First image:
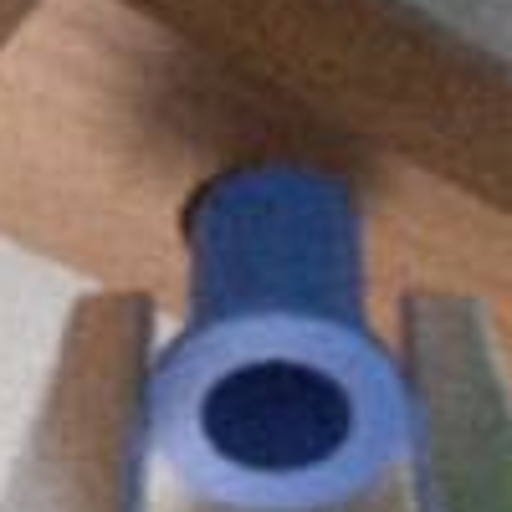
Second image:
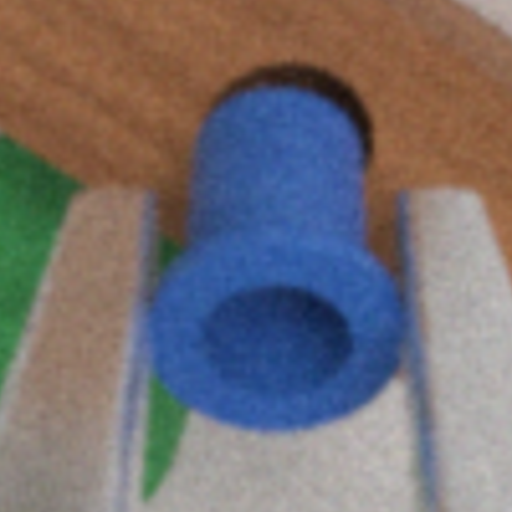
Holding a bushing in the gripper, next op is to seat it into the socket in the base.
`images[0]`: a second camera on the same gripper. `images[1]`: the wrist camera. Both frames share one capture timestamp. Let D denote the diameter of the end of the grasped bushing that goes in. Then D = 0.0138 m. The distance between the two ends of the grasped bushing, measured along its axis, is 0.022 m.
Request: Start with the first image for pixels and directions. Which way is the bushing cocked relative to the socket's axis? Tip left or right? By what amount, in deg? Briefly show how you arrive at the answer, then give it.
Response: Tip at [276, 235]
20 mm back along its center line: [276, 397]
If it were straight, that would be at [270, 434]
The difference has a component of 4.4 px right
At about 13.81 px/mm, that's 4.4 / 13.81 = 0.3 mm
Its tail end leans asin(0.3 / 20) = 1° that way, so its tip points left
Final answer: Left, 1°

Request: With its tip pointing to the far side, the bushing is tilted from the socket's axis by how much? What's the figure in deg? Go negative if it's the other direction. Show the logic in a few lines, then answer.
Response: Tip at [276, 235]
20 mm back along its center line: [276, 397]
If it were straight, that would be at [270, 434]
The difference has a component of 32.2 px to the near side
At about 8.24 px/mm, that's 32.2 / 8.24 = 3.9 mm
Its tail end leans asin(3.9 / 20) = 11° that way, so its tip points to the far side
Final answer: +11

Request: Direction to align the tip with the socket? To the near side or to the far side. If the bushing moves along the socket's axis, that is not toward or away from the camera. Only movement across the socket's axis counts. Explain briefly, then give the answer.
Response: The first image: tip at [276, 235], socket at [265, 227]
The second image: tip at [276, 158], socket at [287, 143]
Let g be the gap along the axis, d the offset away from the first image's camera, and s the offset to the right in the first image
s ≈ 0.9 mm
In the first image it looks 0.6 mm out along the axis: 0.73 g + 0.68 d = 0.6
In the second image it looks 1.2 mm out along the axis: 0.42 g - 0.9 d - 0.08 s = 1.2
Solving: g = 1.5 mm, d = -0.7 mm
Final answer: Far side

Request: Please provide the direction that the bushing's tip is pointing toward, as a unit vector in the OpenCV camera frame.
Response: [0.00, -0.48, 0.88]

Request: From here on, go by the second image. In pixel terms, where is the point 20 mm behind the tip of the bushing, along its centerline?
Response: [276, 322]

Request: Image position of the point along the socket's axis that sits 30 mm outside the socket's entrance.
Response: [299, 331]

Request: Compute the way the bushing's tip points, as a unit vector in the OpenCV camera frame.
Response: [0.00, -0.48, 0.88]

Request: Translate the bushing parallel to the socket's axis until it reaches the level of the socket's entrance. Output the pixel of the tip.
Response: [276, 150]

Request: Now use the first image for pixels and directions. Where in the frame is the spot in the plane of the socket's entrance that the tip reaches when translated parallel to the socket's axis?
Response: [276, 221]
